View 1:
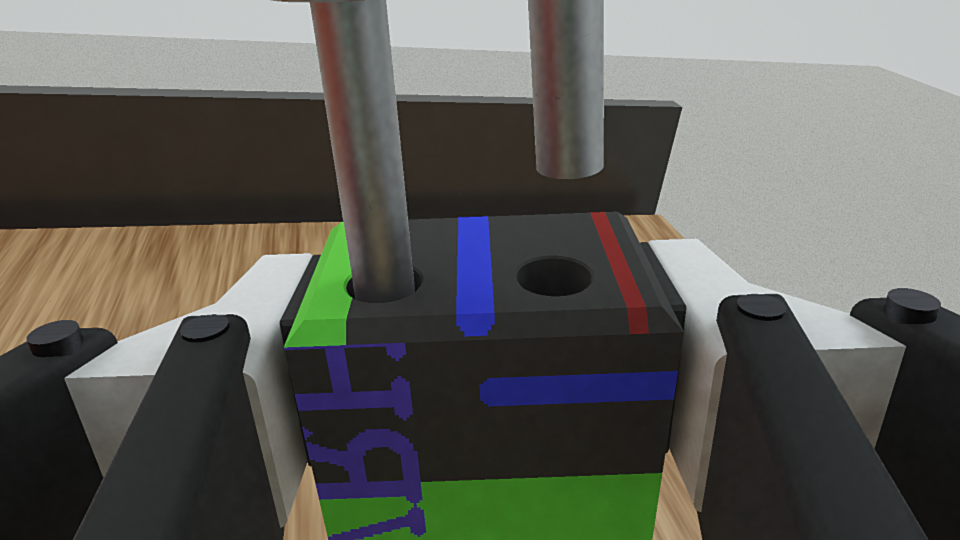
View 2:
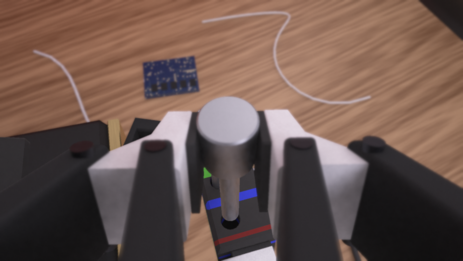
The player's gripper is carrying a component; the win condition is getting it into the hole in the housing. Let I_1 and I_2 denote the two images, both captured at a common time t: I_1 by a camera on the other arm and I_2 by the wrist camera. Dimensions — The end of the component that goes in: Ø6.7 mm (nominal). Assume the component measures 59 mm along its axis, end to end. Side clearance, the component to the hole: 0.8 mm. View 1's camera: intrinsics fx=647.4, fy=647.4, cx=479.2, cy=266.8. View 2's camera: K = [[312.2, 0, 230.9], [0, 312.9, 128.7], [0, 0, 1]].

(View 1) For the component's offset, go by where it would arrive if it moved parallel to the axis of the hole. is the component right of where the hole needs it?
yes
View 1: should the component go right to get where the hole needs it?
no
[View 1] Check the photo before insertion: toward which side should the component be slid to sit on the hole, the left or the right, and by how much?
The left, 1.3 mm
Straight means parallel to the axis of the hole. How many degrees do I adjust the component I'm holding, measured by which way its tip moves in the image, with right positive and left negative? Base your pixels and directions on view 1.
-3.4°
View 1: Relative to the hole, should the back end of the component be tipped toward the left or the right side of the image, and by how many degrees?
Toward the right side, 3.4 degrees
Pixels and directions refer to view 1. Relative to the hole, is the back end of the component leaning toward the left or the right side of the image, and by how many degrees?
Toward the left side, 3.4 degrees
